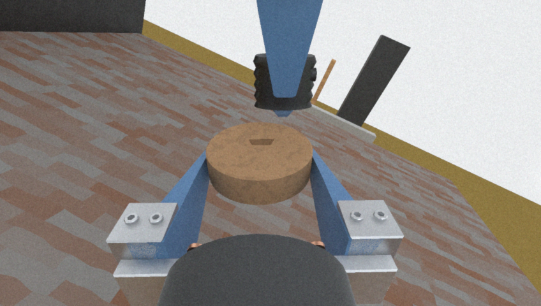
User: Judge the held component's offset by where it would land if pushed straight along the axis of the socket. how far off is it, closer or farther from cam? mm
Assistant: farther, 9.7 mm
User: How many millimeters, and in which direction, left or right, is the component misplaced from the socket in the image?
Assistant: 11.7 mm, right
